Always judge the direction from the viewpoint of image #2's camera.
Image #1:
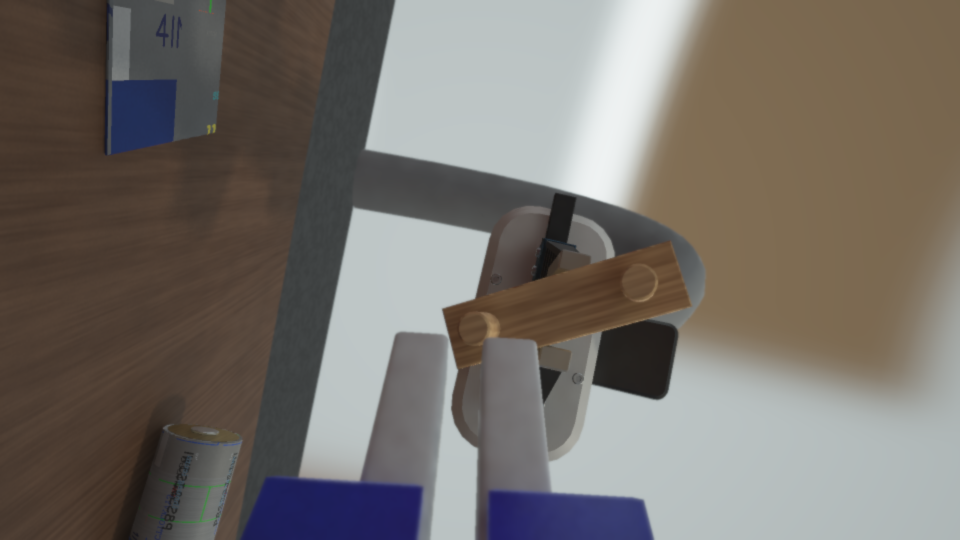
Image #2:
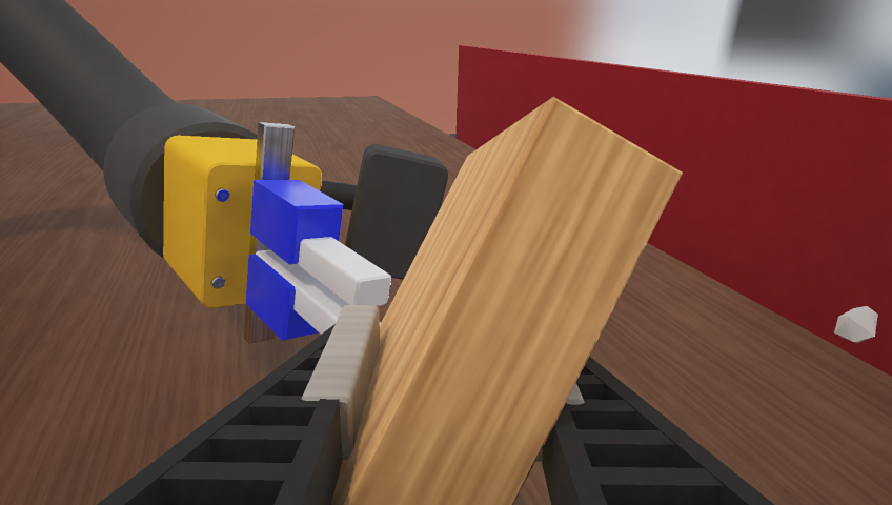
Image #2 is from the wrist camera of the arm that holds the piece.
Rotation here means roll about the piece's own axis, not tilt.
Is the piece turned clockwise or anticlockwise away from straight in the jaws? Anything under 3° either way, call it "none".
Clockwise

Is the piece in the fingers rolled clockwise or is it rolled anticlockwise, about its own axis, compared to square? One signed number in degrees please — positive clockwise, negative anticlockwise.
26.8

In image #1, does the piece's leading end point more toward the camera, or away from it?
Toward

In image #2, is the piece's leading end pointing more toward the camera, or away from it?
Away
